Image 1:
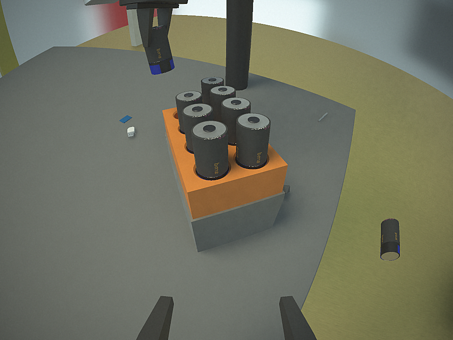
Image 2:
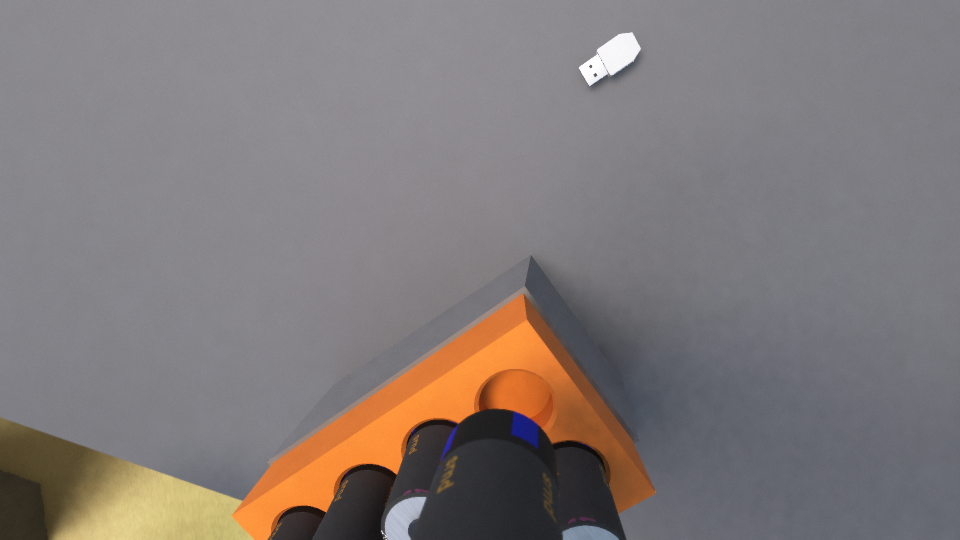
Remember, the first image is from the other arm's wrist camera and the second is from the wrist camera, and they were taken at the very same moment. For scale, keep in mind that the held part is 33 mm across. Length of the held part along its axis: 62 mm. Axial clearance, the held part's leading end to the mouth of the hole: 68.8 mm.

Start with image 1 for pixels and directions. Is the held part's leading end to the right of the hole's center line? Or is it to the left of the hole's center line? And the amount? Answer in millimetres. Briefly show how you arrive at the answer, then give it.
Tip at [163, 70], hole at [185, 113]
Gap along the axis ≈ 68.8 mm
Pushed straight in, it lands at [169, 114]
Its miss has a component of 15.8 px to the left
Scale that way ≈ 0.67 px/mm
Offset = 15.8 / 0.67 = 23.6 mm
So: Left, 23.6 mm

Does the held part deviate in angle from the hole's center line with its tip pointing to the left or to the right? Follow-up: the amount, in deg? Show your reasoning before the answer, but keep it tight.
Tip at [163, 70]
50 mm back along its center line: [154, 36]
If it were straight, that would be at [158, 35]
The difference has a component of 4.4 px to the left
At about 0.77 px/mm, that's 4.4 / 0.77 = 5.7 mm
Its back end leans asin(5.7 / 50) = 7° that way, so its tip points to the right
So: Right, 7 deg

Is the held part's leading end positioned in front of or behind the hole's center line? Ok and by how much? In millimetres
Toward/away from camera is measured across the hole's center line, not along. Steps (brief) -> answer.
Image 1: tip at [163, 70], hole at [185, 113]
Image 2: tip at [499, 460], hole at [515, 407]
Let g be the gap along the axis, d the offset away from image 1's camera, and s the offset to the right in image 1
s ≈ -23.5 mm
In image 1 it looks 64.1 mm out along the axis: 0.9 g + 0.44 d + 0.02 s = 64.1
In image 2 it looks -5.3 mm across the axis (right is positive): 0.89 d + 0.46 s = -5.3
Solving: g = 68.7 mm, d = 6.2 mm
So: Behind, 6.2 mm

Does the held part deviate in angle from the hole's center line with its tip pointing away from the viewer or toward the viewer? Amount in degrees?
0 deg

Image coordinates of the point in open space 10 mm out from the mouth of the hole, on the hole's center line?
[184, 107]

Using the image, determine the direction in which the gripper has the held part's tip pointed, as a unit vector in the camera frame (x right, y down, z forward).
[0.13, 0.72, 0.68]

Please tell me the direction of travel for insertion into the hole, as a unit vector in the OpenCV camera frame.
[0.02, 0.75, 0.66]

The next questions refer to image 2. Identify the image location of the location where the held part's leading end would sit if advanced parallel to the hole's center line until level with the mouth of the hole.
[502, 359]
